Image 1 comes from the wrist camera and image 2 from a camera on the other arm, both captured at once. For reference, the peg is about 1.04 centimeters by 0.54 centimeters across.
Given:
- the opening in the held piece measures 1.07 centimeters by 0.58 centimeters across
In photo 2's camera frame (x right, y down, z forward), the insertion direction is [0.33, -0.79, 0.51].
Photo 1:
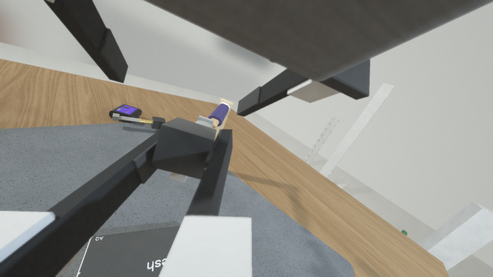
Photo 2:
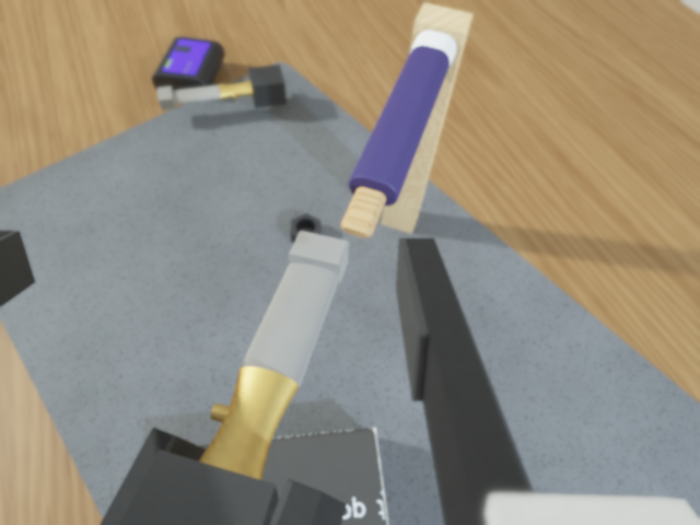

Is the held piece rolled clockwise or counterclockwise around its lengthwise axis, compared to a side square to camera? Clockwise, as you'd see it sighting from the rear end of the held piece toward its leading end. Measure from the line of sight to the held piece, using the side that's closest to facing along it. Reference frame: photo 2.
Counterclockwise
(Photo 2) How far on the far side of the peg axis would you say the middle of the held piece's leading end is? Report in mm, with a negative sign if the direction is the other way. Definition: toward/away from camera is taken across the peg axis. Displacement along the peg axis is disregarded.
-3.6
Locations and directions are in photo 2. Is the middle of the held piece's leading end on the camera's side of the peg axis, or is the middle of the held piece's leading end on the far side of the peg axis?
Camera's side
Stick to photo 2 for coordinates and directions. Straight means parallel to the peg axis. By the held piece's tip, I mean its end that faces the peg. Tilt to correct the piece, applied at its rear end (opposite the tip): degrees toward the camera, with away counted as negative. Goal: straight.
-11.0°
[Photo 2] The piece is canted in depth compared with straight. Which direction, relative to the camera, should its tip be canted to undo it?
Toward the camera
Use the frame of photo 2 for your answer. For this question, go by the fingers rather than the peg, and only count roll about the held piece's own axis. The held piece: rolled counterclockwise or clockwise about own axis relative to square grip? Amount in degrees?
Clockwise, 19.2°
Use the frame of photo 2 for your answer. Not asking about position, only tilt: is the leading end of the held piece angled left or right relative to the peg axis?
Left
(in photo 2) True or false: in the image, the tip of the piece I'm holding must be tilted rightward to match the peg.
True
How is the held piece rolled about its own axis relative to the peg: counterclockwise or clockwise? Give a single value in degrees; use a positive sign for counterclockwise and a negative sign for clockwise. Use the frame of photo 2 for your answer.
2.8
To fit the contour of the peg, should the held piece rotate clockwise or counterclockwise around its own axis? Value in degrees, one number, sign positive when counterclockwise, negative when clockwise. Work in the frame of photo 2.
-2.8
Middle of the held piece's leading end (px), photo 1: x=205, y=122
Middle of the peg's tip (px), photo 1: x=211, y=125
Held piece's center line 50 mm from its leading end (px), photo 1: x=197, y=132
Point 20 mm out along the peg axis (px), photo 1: x=207, y=131
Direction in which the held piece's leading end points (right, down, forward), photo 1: [-0.14, -0.24, 0.96]
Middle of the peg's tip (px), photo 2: x=355, y=232
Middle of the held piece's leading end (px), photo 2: x=324, y=247
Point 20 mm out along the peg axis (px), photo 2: x=332, y=284
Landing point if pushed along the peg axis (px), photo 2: x=338, y=217
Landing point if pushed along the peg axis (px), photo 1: x=208, y=119
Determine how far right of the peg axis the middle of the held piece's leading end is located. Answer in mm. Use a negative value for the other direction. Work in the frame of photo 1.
-3.4
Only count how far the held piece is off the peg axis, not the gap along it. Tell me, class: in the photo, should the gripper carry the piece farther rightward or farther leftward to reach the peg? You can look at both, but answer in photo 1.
It should carry it farther rightward.
